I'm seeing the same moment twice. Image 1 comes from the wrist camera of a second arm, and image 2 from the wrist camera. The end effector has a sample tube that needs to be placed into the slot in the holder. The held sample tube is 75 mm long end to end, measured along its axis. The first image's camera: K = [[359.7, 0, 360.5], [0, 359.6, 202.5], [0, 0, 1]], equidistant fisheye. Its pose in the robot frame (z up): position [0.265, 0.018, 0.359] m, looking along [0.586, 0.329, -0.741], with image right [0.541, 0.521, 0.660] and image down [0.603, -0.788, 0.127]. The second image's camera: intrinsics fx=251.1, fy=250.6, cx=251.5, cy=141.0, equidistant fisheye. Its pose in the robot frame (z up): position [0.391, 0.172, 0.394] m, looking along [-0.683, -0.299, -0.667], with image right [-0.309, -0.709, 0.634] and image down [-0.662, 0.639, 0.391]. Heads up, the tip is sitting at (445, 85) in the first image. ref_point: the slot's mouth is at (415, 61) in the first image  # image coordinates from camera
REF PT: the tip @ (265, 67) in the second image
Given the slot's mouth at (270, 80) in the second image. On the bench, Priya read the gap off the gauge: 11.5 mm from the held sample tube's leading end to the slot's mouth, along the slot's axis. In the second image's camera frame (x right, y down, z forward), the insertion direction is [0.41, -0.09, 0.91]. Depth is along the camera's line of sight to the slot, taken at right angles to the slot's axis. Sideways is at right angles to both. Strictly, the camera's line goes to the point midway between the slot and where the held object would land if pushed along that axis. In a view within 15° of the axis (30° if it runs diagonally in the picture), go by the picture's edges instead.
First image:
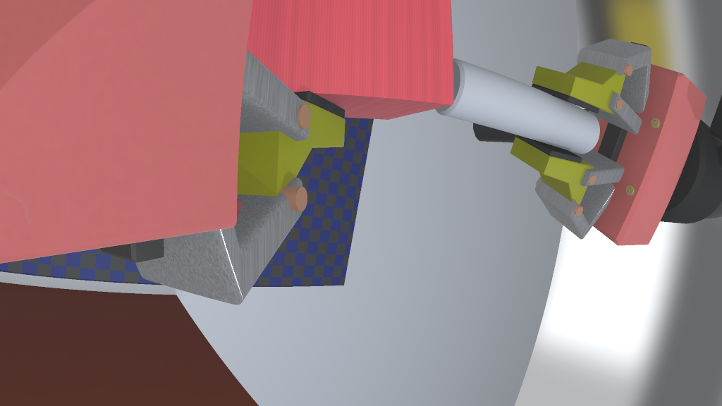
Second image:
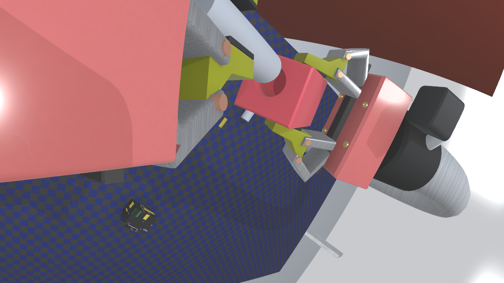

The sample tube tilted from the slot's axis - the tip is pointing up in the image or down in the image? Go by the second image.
down
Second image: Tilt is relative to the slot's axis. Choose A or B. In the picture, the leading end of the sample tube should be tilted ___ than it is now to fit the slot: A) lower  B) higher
B
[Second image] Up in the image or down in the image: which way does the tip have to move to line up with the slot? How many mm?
down, 6.1 mm
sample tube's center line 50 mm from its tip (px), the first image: (547, 119)
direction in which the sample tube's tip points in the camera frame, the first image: [-0.94, -0.09, -0.33]
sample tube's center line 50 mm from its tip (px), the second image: (224, 31)
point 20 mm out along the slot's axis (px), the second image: (257, 75)
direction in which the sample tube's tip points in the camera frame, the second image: [0.36, 0.02, 0.93]
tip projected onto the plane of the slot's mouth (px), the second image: (272, 70)
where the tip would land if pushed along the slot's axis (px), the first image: (414, 81)
